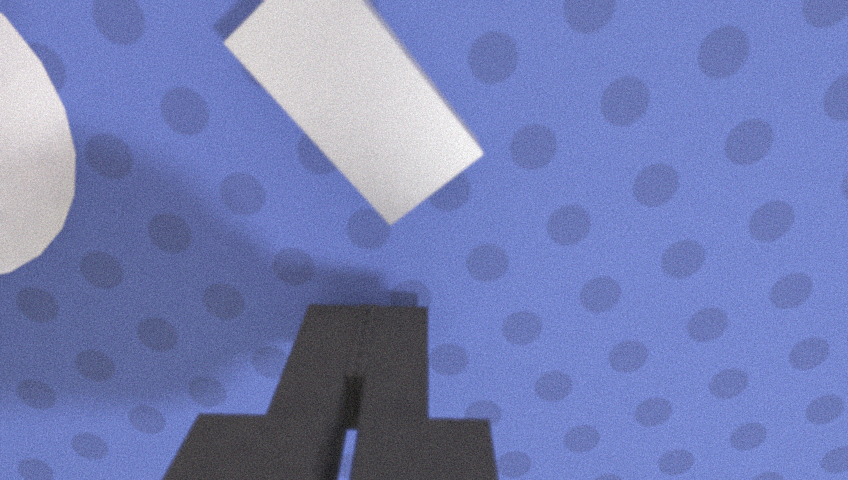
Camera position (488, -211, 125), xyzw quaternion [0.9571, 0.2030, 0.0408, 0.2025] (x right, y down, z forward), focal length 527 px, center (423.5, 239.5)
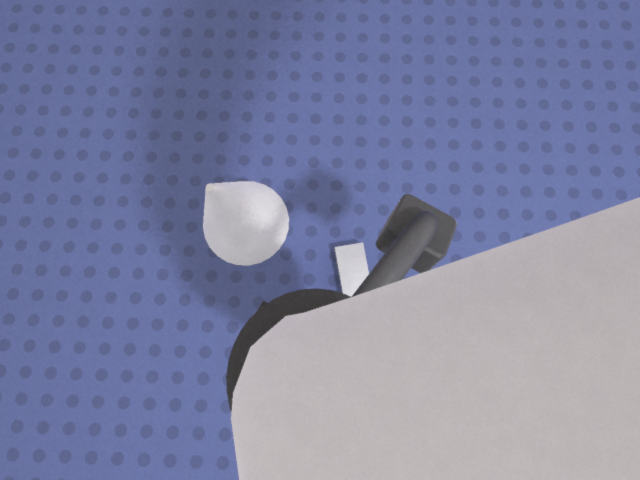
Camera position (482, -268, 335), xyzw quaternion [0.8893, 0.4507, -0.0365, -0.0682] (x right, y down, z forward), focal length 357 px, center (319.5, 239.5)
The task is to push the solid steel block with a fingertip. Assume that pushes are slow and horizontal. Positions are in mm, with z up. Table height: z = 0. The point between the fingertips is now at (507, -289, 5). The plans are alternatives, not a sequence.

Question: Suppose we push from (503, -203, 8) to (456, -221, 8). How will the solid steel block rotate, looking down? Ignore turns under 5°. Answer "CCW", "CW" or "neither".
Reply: CCW

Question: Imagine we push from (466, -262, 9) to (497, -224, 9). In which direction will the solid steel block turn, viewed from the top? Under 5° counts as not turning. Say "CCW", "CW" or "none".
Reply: CCW

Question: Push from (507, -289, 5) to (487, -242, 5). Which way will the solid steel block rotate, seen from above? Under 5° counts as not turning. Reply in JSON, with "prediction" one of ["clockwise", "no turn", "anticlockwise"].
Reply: {"prediction": "anticlockwise"}
